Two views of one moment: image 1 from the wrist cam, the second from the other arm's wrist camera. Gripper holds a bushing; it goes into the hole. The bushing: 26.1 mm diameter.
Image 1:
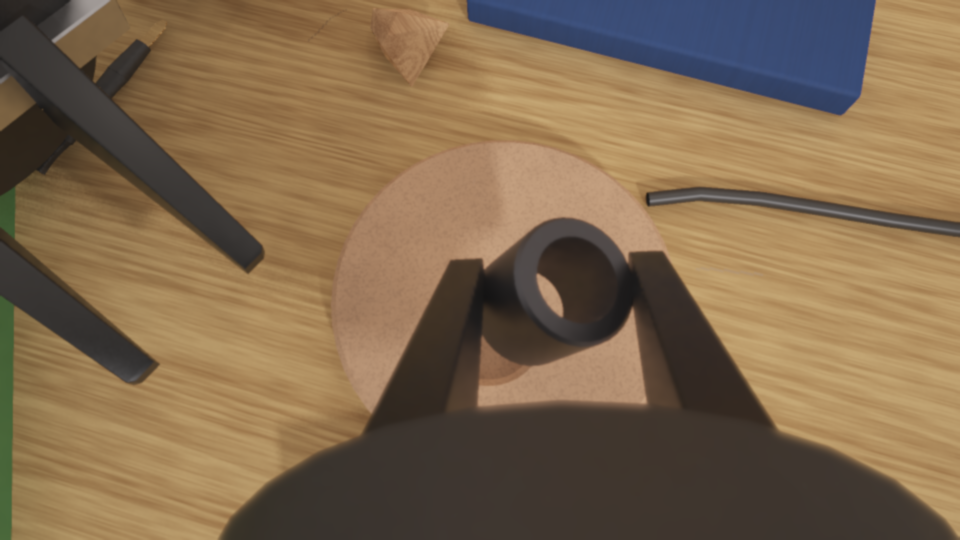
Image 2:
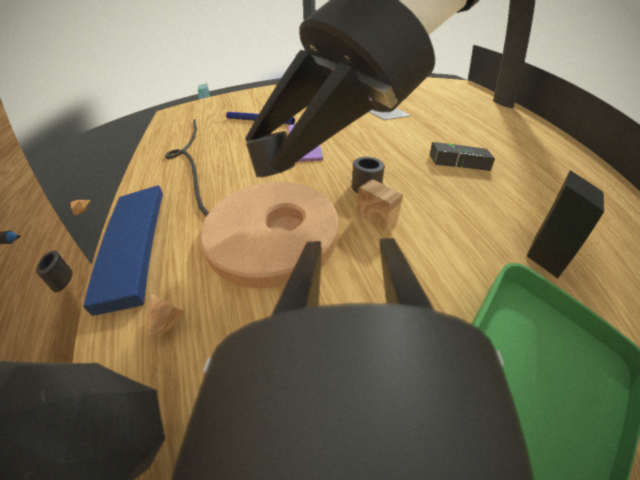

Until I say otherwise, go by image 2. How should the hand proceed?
Swing the bushing's tail end 9° right and 20° closer to the camera, pivoting on its bottom. Shift the bushing 1 mm right and 9 mm closer to the camera. Then guide it straight in.
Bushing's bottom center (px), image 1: [527, 308]
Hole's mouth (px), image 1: [488, 329]
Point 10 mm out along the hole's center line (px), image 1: [488, 320]
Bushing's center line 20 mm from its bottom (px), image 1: [570, 283]
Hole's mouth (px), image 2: [283, 216]
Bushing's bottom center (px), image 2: [275, 170]
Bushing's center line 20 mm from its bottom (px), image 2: [266, 140]
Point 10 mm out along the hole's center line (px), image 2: [282, 205]
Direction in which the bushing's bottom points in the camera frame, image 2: [0.23, 0.86, 0.45]
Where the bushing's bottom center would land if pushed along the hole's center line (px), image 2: [280, 208]
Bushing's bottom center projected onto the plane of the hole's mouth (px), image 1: [521, 338]
